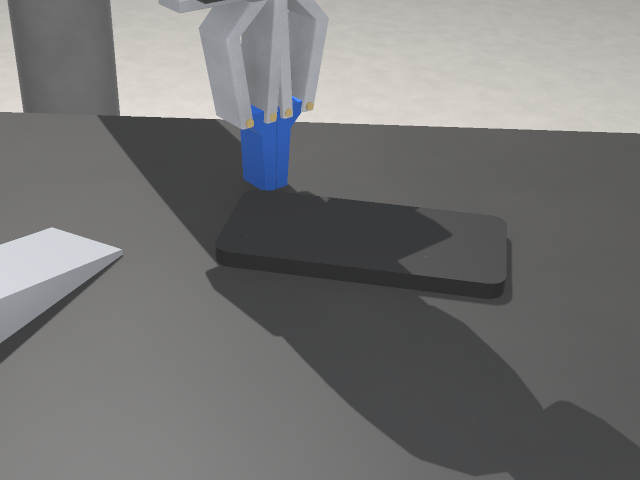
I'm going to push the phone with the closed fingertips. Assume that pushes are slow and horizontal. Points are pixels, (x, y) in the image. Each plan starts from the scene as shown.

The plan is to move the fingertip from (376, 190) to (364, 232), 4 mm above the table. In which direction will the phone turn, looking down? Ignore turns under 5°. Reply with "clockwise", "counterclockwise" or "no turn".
no turn

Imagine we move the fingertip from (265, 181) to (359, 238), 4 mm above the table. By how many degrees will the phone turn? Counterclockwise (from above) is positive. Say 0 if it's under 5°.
22

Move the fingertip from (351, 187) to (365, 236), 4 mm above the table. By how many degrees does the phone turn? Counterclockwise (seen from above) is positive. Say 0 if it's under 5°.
0

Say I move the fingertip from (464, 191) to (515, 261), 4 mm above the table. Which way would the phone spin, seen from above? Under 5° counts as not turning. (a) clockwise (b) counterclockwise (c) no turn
a

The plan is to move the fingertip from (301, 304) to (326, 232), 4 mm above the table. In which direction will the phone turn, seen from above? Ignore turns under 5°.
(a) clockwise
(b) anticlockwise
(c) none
a

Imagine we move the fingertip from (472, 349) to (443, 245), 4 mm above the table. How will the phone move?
It slides, and turns counterclockwise by about 30° (seen from above).

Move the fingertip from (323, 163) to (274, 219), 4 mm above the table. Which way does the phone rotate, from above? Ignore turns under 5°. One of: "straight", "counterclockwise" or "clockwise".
counterclockwise

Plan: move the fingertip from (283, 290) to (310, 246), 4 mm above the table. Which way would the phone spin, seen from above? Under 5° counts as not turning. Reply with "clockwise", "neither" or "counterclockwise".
clockwise

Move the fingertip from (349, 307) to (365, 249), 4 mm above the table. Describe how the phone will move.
It slides along with almost no turn.
